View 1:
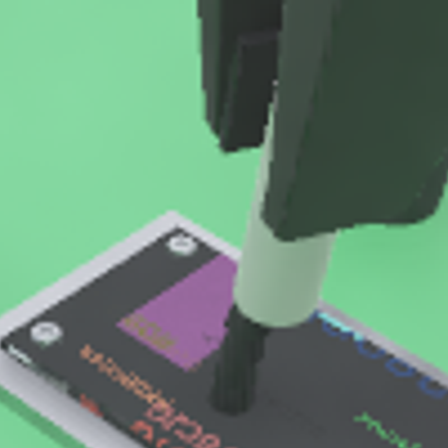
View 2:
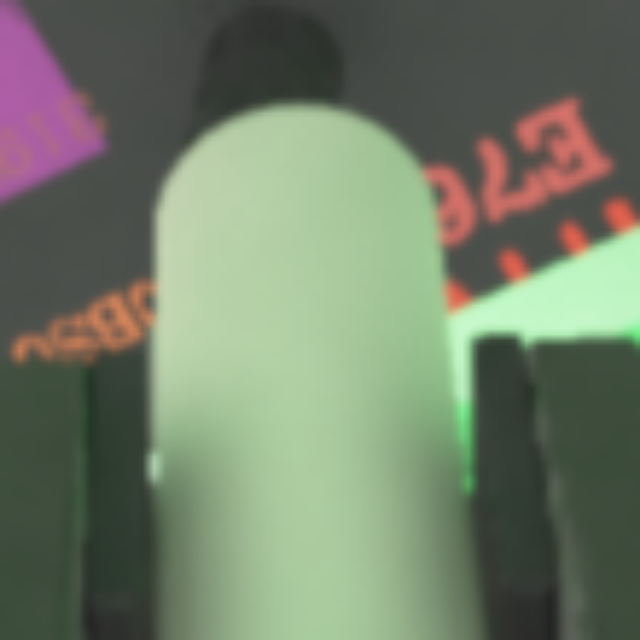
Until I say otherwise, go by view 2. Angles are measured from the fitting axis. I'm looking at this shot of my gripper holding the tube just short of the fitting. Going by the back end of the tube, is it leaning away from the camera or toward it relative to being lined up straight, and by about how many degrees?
Away from the camera, 3°
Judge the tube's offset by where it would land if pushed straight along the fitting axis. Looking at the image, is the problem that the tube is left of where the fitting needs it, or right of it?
It's right of it.
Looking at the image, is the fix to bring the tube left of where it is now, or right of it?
The fix is to bring it left.
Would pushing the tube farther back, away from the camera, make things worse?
No
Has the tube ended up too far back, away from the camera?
No
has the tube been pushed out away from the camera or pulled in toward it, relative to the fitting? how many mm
pulled in toward the camera, 2.3 mm
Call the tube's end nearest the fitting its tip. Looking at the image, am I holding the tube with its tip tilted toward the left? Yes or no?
Yes
